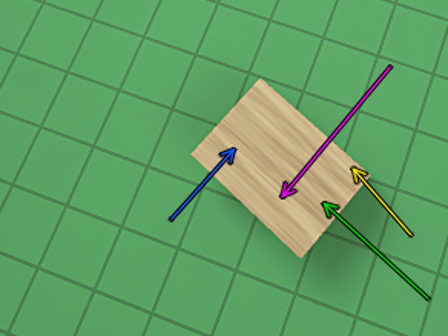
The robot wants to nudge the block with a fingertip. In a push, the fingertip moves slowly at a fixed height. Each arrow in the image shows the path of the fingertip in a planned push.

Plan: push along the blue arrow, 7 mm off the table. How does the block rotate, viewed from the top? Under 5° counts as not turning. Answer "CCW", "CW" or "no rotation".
CW
